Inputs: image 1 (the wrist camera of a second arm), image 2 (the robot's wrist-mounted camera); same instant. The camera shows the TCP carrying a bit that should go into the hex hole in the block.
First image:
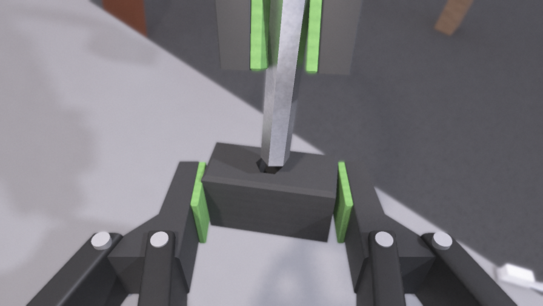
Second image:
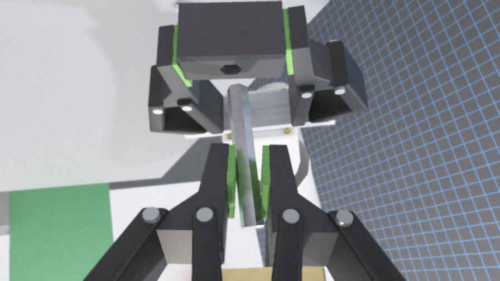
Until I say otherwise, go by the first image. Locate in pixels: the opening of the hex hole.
(269, 164)
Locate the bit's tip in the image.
(274, 157)
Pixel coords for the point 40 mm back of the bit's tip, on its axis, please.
(288, 31)
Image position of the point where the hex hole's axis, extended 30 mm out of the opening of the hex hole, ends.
(268, 83)
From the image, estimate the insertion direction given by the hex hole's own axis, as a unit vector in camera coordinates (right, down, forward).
[0.01, 0.71, 0.71]
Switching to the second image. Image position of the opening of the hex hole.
(231, 69)
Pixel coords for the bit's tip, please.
(236, 87)
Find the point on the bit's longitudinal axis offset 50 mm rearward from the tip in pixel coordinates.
(251, 214)
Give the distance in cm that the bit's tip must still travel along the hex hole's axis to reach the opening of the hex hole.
0.63 cm
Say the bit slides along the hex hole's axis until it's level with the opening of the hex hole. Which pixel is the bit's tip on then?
(236, 73)
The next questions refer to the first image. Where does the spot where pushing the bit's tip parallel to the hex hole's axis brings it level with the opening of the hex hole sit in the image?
(274, 172)
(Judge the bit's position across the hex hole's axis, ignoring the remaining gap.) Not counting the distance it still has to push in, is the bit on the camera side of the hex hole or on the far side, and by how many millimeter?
On the camera side, 3.5 mm.
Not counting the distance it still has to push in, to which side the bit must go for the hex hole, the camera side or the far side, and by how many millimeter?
To the far side, 3.5 mm.
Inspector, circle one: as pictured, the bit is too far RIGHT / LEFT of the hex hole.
Right
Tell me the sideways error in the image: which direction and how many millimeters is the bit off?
Right, 1.5 mm
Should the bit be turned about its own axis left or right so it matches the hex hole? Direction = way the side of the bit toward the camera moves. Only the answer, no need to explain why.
Left
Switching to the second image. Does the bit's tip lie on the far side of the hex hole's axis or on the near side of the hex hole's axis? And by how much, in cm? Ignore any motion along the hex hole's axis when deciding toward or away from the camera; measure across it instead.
Far side, 0.31 cm
